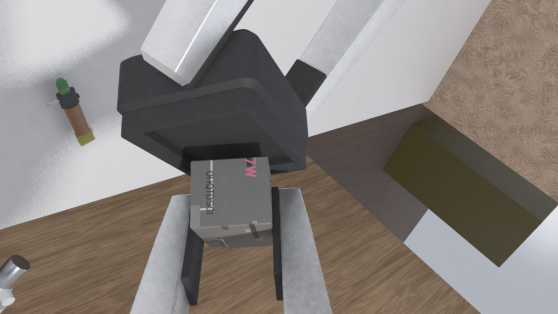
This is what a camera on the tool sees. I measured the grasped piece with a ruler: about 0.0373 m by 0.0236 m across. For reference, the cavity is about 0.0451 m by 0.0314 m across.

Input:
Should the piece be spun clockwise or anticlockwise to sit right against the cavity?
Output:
anticlockwise
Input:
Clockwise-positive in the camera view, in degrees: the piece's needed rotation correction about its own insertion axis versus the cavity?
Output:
-17°
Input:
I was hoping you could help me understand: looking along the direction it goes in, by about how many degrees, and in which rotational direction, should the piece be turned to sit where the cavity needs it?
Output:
17° counterclockwise
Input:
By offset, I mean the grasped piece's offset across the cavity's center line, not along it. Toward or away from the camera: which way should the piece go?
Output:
Toward the camera
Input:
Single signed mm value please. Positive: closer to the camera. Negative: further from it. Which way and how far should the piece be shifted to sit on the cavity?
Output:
16.8
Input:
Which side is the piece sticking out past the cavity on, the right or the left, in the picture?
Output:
right
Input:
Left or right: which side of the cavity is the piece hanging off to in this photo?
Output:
right
